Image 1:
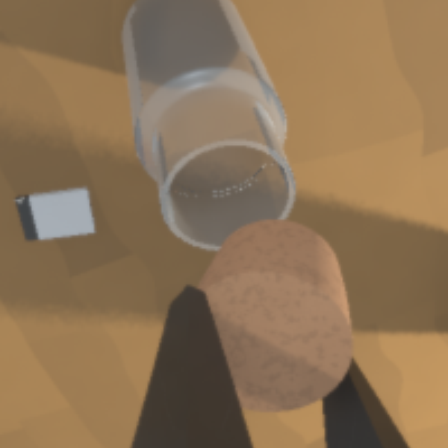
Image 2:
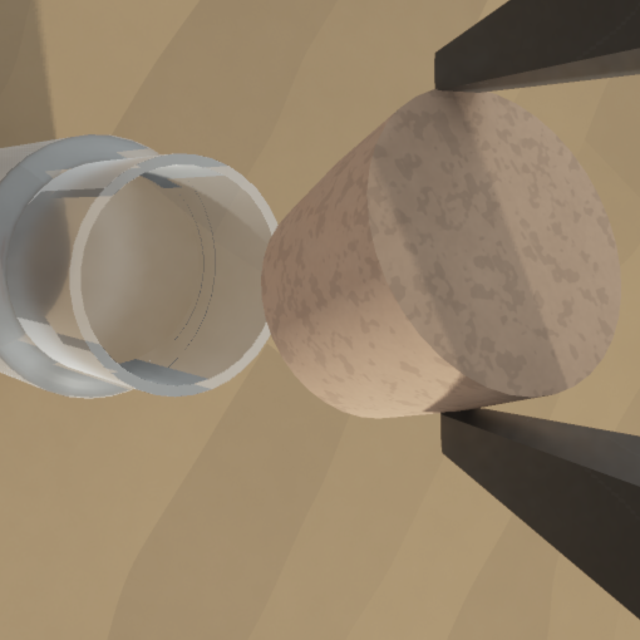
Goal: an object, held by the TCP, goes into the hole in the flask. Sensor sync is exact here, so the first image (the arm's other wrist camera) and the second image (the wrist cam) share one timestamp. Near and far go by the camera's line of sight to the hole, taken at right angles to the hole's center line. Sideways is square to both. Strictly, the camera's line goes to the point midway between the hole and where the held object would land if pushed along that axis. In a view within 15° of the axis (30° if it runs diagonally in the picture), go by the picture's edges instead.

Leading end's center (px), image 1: (276, 276)
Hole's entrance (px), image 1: (228, 198)
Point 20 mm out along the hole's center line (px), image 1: (241, 246)
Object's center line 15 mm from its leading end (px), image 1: (271, 313)
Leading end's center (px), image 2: (362, 301)
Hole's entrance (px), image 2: (184, 274)
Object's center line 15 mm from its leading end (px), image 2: (435, 266)
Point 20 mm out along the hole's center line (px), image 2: (252, 281)
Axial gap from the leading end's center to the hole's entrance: 36.2 mm
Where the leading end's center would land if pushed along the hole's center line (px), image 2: (220, 285)
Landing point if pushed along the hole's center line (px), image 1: (248, 184)

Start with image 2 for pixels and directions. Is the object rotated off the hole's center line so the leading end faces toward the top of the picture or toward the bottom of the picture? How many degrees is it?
19.4° down

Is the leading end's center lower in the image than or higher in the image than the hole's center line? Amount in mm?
1.0 mm lower

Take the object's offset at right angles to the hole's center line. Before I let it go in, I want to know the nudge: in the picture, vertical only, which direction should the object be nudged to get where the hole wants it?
Up

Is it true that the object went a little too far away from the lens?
Yes

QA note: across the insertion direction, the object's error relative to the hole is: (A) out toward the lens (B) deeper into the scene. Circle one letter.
B

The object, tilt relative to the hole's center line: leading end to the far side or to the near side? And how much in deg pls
3.3° to the far side

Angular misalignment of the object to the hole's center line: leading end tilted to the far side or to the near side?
Far side

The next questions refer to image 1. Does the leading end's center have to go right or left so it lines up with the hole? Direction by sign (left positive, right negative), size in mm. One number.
+6.1
